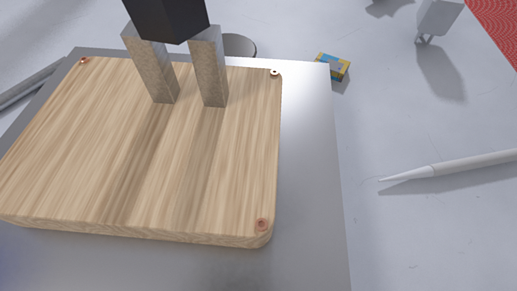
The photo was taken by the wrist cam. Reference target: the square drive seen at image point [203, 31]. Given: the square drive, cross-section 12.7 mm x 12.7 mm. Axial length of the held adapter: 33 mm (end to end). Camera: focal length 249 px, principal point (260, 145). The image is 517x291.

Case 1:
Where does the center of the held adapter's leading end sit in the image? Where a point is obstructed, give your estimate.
(174, 22)
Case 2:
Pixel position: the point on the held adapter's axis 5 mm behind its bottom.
(170, 9)
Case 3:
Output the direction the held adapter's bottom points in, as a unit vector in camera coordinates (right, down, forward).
[0.03, 0.51, 0.86]
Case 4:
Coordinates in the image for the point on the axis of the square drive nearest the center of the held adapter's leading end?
(200, 15)
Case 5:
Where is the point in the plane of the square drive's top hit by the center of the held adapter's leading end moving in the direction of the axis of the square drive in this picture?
(179, 38)
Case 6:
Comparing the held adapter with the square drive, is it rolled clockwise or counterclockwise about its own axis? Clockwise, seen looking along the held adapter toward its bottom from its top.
counterclockwise
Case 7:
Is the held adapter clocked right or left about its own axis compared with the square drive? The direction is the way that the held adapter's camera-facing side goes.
right
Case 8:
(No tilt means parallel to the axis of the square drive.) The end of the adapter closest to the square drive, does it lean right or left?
It leans right.
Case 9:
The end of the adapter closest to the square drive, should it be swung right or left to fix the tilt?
It should be swung left.
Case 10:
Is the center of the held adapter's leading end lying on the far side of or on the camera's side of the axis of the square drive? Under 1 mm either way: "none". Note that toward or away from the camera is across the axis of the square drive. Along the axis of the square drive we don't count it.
camera's side
